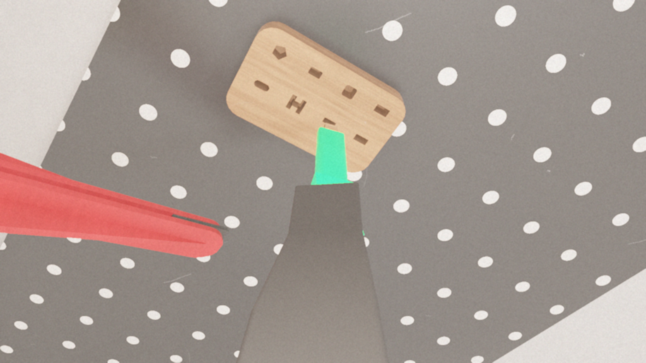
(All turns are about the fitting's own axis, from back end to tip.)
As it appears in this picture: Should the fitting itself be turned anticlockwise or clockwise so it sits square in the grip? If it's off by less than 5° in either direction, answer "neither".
Anticlockwise
